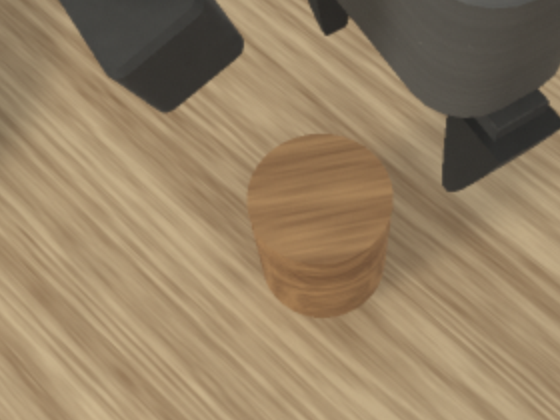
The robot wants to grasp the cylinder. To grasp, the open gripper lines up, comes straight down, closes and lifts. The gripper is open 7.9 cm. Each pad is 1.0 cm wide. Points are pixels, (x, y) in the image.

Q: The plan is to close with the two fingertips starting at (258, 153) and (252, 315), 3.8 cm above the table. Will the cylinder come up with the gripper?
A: No.
